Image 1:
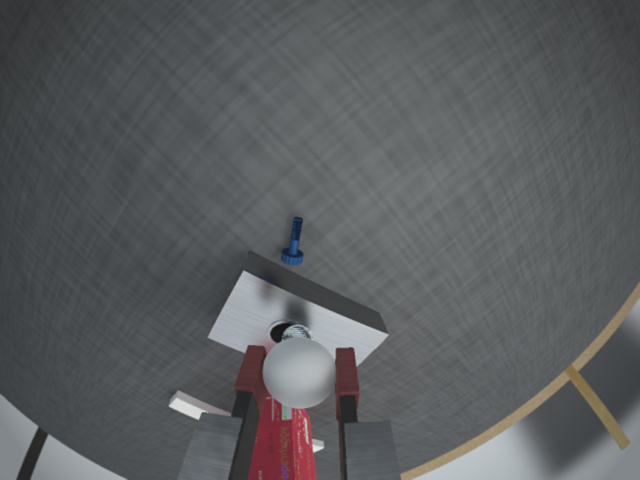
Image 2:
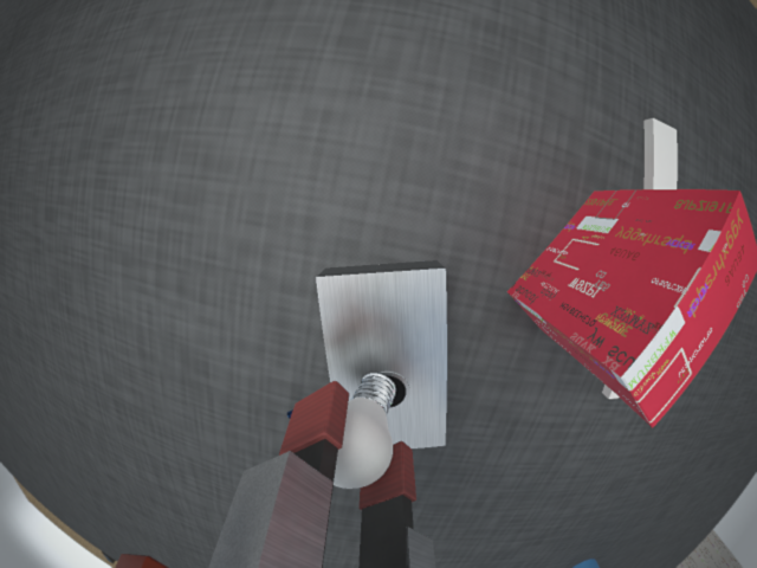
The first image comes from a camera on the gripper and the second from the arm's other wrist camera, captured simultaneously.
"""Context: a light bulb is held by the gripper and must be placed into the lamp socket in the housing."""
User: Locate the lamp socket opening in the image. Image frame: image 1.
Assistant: (286, 334)

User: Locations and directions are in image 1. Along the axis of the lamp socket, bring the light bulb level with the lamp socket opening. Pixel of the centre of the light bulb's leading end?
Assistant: (297, 334)

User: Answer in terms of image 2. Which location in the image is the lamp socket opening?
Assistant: (386, 392)

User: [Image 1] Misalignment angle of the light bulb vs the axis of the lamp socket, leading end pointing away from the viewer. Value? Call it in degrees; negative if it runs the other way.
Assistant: 19.7

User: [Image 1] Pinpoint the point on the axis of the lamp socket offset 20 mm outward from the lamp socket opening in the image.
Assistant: (286, 361)

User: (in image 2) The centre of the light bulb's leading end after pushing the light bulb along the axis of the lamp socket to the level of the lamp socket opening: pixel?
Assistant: (378, 383)

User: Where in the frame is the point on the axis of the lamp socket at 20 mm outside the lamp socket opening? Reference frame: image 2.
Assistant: (386, 417)

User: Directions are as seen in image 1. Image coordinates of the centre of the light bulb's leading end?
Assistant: (297, 337)

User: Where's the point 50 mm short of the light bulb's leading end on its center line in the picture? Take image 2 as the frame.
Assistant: (336, 474)

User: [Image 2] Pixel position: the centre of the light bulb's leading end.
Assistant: (378, 386)

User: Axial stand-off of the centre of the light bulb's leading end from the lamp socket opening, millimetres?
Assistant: 3 mm

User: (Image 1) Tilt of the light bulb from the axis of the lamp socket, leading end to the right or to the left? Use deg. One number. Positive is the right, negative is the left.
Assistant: 0.4

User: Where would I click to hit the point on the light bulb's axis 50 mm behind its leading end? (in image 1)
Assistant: (300, 390)
